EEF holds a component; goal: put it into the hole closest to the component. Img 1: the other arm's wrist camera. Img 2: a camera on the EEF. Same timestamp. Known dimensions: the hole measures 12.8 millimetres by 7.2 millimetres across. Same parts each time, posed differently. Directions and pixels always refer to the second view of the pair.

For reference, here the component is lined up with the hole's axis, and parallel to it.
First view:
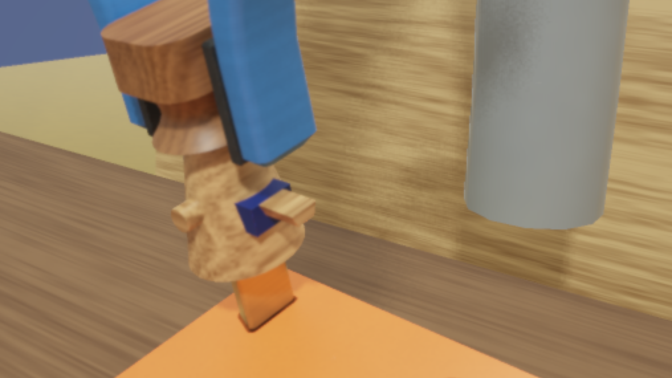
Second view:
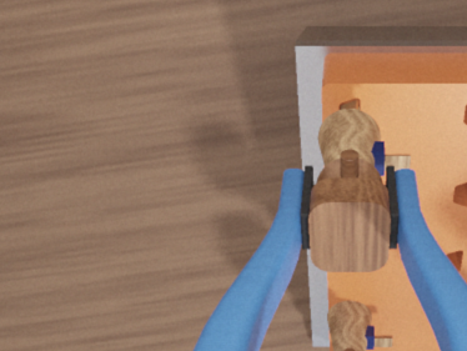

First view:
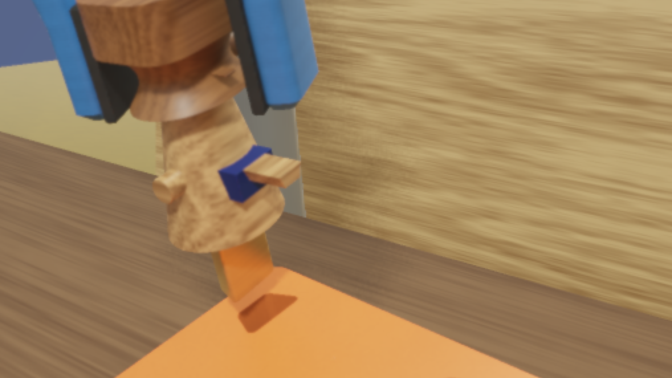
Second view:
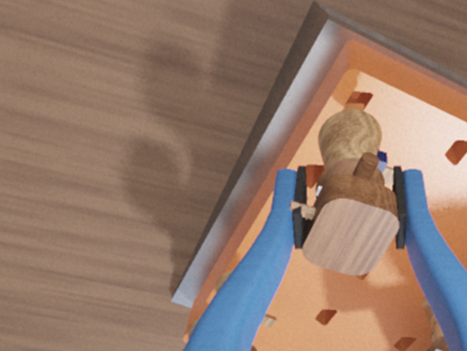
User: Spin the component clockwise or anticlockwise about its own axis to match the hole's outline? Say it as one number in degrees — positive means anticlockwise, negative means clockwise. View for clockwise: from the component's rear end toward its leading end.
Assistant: -6
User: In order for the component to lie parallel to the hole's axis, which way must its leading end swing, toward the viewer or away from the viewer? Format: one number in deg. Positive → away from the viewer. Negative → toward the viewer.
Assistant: 0
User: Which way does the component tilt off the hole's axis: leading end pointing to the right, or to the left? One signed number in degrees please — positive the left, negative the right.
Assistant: 0
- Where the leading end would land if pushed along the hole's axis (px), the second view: (349, 104)

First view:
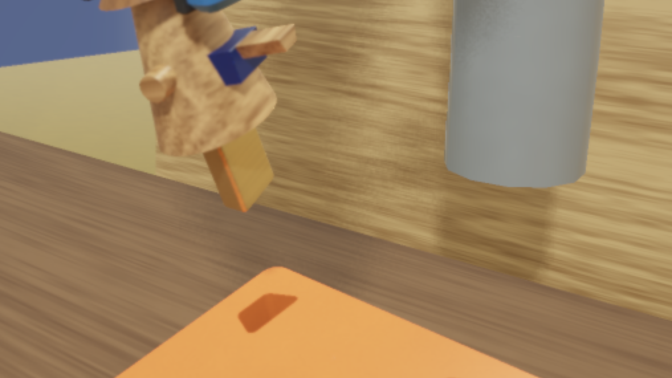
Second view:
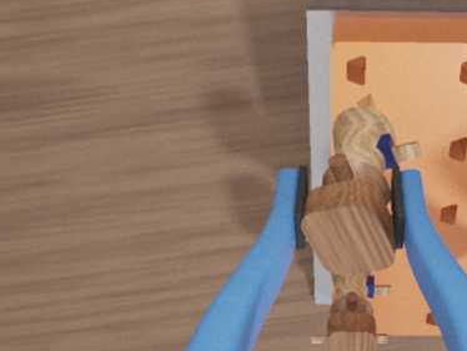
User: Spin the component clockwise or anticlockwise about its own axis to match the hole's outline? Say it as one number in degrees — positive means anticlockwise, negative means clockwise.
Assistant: -20
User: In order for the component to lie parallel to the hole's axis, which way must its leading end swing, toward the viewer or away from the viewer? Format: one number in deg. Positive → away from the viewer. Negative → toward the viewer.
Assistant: 4
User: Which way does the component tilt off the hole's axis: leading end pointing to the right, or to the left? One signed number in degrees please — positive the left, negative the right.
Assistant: -6
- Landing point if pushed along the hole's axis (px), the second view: (366, 70)

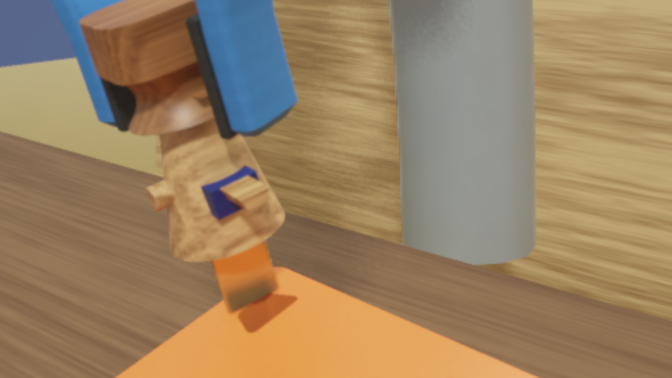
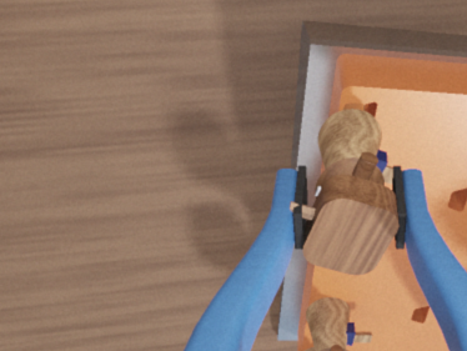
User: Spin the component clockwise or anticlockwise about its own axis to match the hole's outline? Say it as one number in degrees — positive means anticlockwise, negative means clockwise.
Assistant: 13
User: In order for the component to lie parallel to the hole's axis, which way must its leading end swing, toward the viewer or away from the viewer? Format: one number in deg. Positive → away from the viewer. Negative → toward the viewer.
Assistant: -2
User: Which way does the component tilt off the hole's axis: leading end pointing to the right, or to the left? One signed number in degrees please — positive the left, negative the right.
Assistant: -5
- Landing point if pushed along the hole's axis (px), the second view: (349, 113)
